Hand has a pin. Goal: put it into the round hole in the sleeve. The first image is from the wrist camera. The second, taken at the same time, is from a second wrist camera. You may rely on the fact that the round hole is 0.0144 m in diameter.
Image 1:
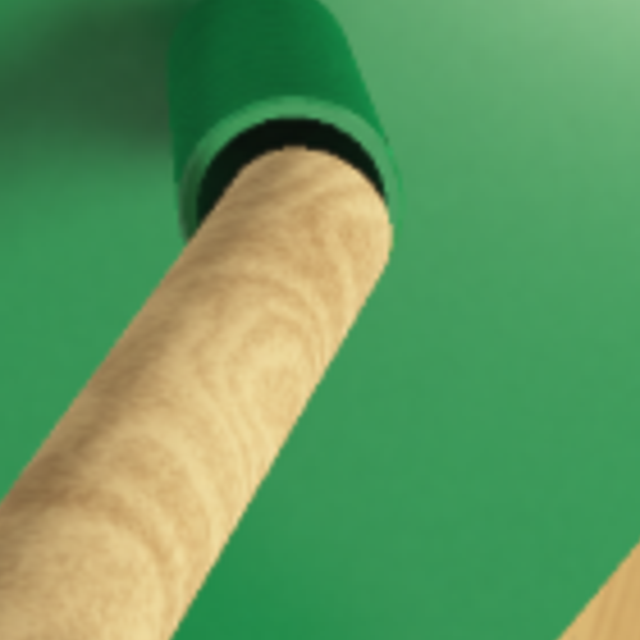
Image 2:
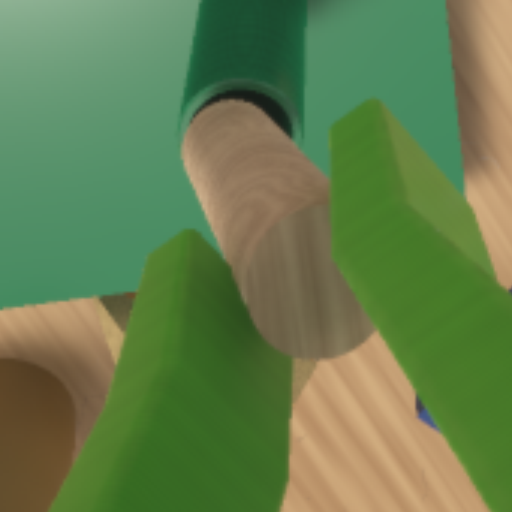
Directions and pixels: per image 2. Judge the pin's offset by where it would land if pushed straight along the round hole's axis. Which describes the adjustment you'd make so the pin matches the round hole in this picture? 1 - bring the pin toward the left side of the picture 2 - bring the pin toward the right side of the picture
2
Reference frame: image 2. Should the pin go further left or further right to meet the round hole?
right
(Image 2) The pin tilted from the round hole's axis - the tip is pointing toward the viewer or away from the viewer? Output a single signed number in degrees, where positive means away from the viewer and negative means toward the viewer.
+23
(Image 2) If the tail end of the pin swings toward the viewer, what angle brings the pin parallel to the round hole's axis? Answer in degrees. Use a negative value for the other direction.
-23
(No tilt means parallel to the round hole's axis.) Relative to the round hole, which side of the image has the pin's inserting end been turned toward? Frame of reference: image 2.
Left
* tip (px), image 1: x=307, y=226
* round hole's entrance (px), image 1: x=291, y=208
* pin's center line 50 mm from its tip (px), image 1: x=55, y=616
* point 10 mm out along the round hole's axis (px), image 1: x=301, y=249
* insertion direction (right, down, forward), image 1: [-0.03, -0.41, 0.91]
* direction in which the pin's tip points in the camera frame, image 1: [0.33, -0.54, 0.77]
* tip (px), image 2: x=230, y=148
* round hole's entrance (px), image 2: x=240, y=136
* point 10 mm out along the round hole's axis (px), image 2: x=236, y=175
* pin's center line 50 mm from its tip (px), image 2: x=276, y=216
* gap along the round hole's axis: 2.7 mm
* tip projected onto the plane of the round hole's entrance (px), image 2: x=231, y=138
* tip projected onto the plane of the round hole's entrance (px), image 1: x=305, y=216
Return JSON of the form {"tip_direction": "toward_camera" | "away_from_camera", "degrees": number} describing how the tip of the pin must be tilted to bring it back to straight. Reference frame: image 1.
{"tip_direction": "away_from_camera", "degrees": 5}
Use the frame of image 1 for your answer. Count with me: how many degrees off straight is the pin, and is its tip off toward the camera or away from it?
5 degrees, toward the camera.
